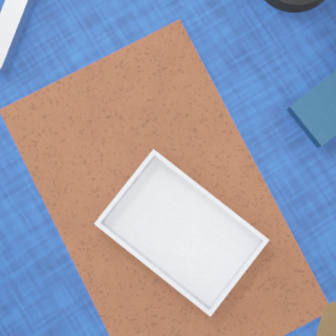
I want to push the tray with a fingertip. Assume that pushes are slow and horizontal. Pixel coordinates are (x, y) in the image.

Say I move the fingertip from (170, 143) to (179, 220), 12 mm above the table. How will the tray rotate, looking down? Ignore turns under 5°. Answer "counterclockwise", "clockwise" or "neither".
counterclockwise
